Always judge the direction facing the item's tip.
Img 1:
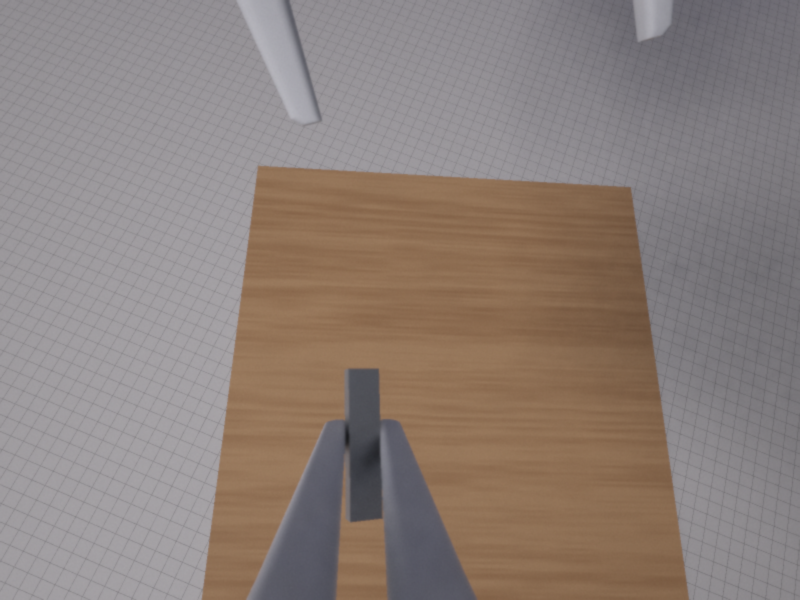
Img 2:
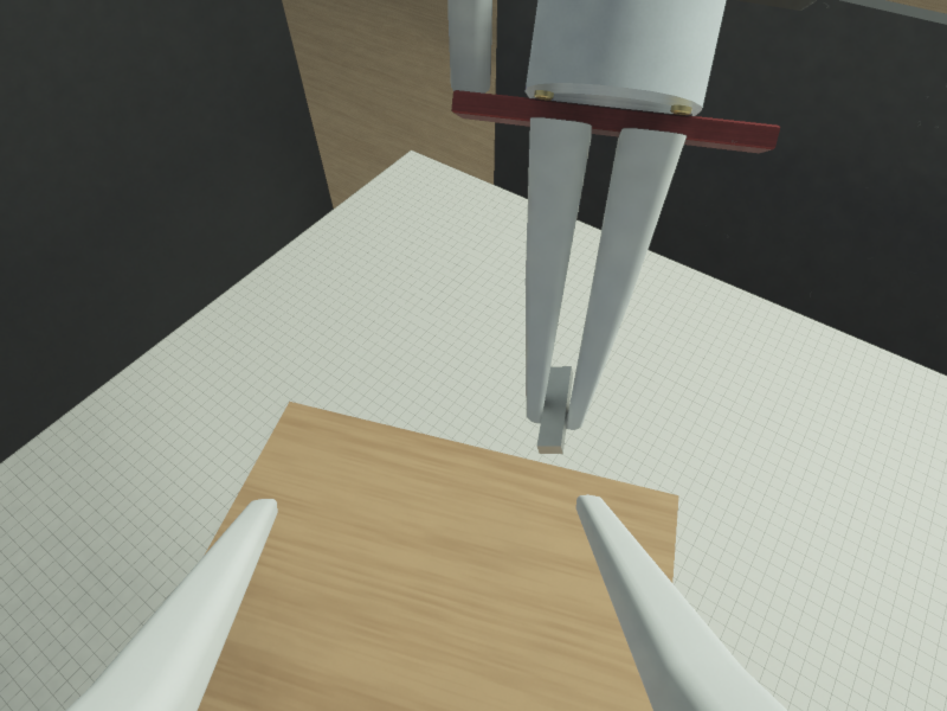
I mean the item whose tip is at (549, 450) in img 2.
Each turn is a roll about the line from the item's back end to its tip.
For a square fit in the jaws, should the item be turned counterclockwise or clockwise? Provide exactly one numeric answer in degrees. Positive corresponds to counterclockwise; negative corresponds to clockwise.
-16
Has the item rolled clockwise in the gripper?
no
